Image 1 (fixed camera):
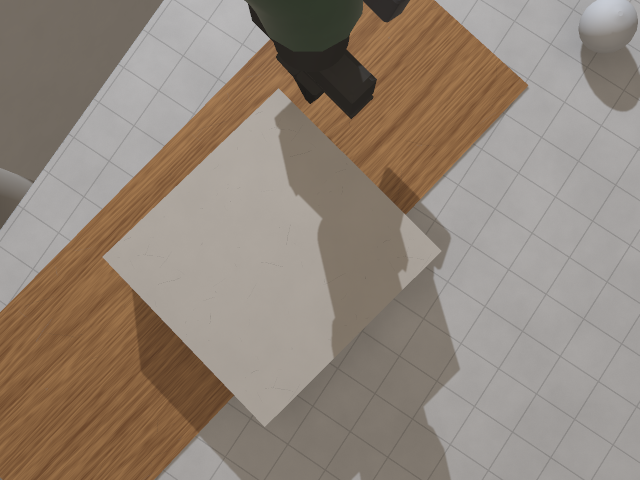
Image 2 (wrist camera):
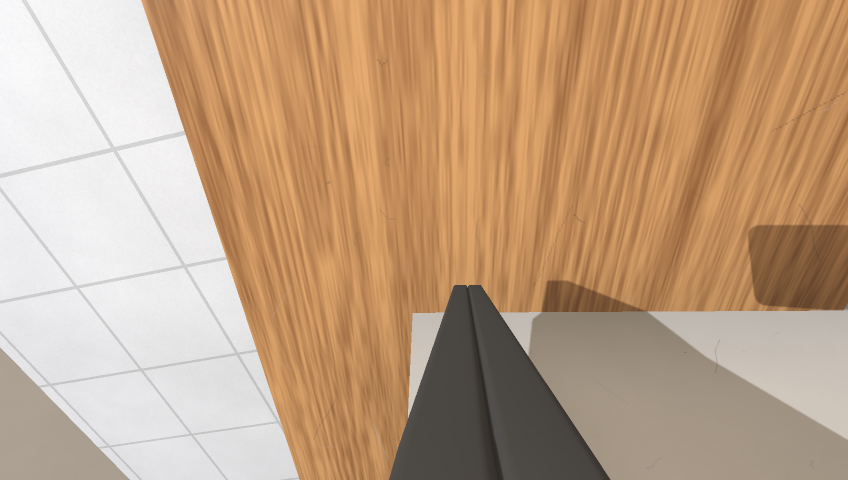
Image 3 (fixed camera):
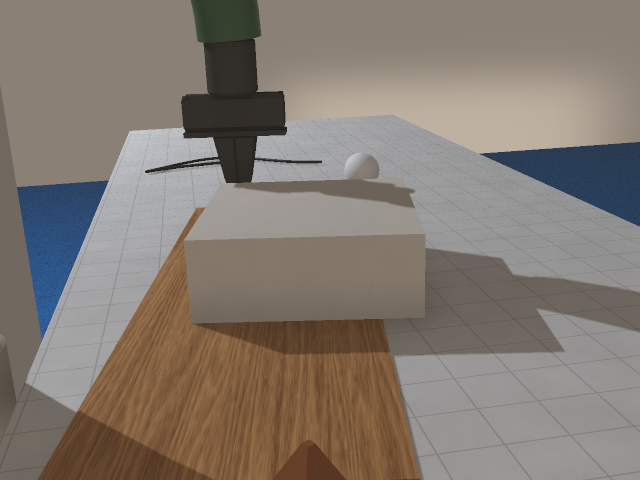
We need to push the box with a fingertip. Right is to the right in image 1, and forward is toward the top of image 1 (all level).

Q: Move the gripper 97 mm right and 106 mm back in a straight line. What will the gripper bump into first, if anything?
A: Nothing
